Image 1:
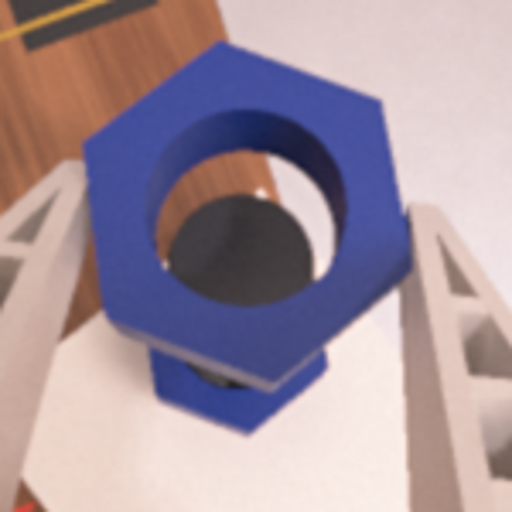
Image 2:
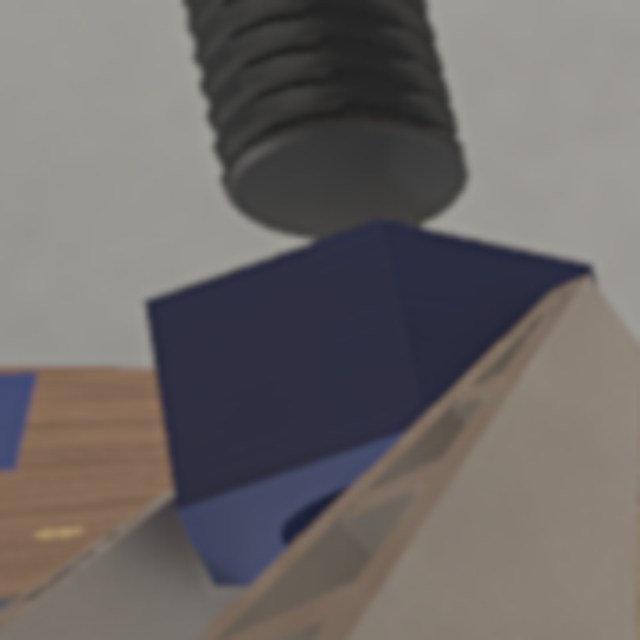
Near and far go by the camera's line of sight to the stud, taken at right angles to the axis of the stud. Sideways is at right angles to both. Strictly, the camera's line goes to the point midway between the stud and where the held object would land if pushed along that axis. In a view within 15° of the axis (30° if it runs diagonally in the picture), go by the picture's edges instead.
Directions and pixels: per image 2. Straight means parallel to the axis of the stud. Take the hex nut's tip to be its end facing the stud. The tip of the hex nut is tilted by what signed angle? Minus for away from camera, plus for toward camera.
-2°
